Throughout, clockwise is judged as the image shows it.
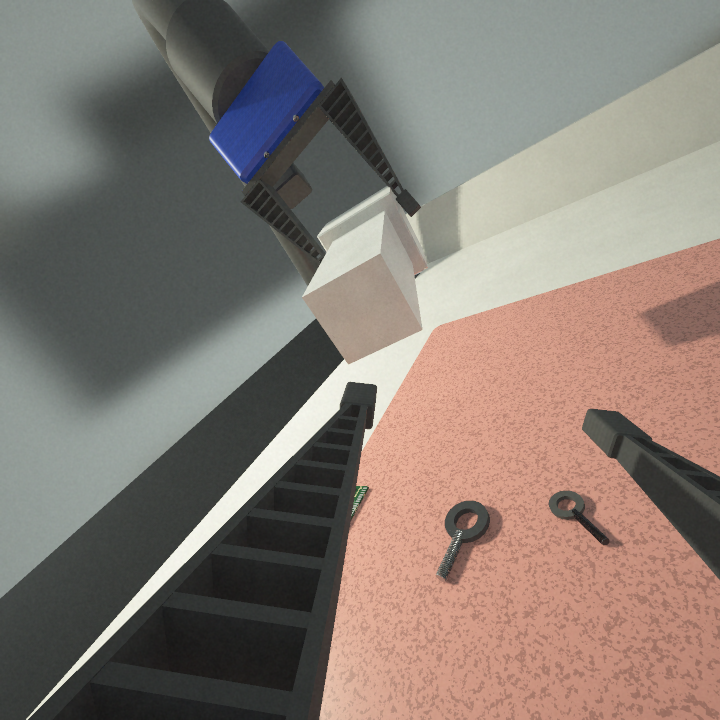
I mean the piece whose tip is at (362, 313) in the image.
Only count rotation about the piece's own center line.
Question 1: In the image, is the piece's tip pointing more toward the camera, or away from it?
toward

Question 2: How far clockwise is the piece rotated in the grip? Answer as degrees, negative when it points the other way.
14
